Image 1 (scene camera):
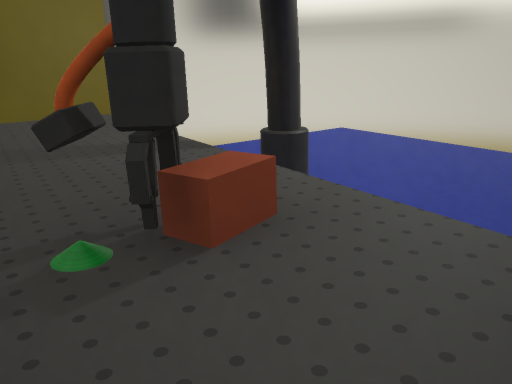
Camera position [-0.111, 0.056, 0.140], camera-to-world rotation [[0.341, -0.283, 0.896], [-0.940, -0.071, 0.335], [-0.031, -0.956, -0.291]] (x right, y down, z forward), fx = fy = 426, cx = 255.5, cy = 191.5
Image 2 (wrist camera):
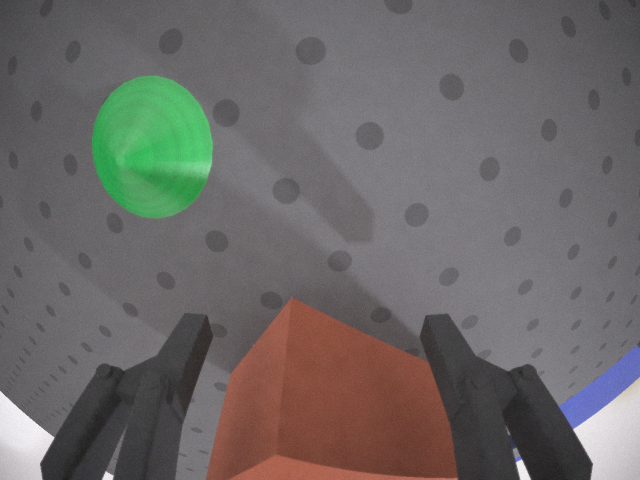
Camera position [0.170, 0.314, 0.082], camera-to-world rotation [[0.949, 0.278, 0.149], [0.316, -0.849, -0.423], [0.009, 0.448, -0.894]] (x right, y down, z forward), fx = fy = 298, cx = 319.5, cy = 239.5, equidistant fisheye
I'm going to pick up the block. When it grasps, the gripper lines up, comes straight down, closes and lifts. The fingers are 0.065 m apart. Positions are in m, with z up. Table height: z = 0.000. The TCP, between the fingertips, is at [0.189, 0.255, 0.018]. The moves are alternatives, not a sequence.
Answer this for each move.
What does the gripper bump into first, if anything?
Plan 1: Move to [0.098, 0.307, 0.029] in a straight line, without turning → Nothing
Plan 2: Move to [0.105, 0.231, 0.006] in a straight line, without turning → The block
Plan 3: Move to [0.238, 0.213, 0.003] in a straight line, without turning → The block
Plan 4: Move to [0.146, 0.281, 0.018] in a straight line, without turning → Nothing
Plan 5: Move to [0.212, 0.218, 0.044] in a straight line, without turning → The block
